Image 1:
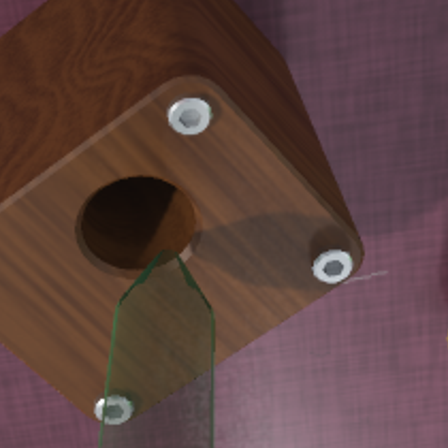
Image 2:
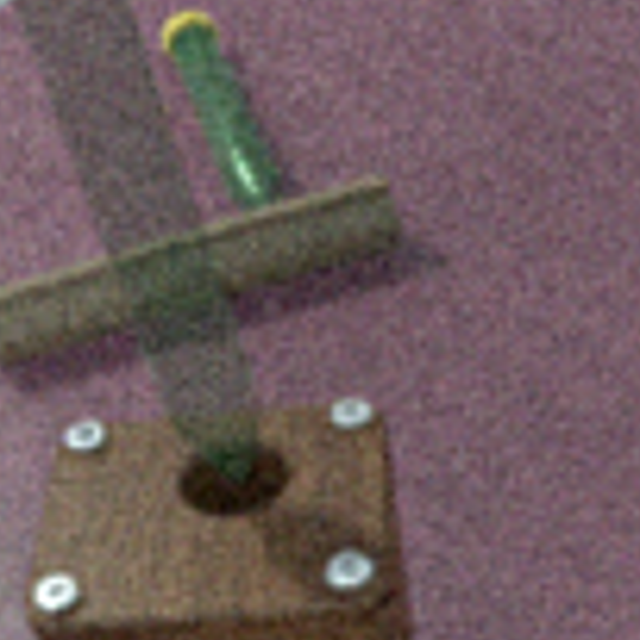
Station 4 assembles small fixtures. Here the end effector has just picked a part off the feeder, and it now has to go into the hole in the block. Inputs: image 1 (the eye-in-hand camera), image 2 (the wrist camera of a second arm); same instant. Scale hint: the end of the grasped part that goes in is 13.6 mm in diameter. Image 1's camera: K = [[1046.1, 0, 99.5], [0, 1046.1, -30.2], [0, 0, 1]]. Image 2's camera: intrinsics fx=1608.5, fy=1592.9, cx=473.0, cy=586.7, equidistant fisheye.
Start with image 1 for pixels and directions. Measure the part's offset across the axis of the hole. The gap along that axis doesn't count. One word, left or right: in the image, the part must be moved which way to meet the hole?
left

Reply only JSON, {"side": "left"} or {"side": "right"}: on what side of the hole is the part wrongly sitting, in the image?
{"side": "right"}

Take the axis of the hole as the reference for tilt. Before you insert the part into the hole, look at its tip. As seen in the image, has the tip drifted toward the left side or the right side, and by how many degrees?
The right side, 8 degrees

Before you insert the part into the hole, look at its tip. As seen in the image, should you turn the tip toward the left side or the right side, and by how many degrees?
The left side, 8 degrees

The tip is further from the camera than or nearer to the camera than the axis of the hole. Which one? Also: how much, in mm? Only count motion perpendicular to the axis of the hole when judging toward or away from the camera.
2.9 mm further

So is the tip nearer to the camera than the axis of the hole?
no
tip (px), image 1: (168,258)
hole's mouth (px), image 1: (139,228)
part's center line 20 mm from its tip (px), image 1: (161,363)
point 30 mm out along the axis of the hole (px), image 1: (157,383)
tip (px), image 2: (238,474)
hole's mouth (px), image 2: (234,475)
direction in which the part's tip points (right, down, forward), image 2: [0.19, 0.73, 0.66]
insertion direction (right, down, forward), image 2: [0.06, 0.69, 0.72]
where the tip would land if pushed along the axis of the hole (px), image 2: (242,493)
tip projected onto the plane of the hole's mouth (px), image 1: (165,240)

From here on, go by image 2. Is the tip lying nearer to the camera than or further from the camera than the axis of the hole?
nearer

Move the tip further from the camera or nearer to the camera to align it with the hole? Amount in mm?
4.7 mm further

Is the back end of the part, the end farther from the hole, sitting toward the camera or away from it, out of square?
Away from it

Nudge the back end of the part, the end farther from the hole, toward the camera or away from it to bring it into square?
Toward the camera
